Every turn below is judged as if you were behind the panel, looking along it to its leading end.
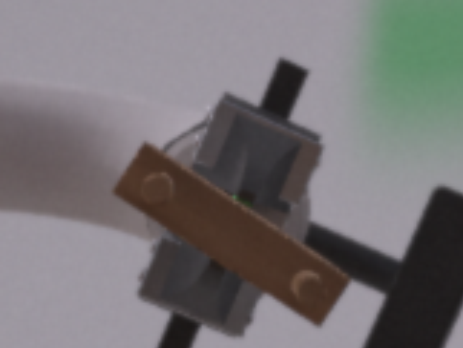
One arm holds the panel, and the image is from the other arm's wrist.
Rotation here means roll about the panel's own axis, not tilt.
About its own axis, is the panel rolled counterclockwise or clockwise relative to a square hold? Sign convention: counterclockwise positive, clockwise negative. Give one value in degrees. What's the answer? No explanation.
10

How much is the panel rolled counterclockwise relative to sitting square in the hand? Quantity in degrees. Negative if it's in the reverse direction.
10
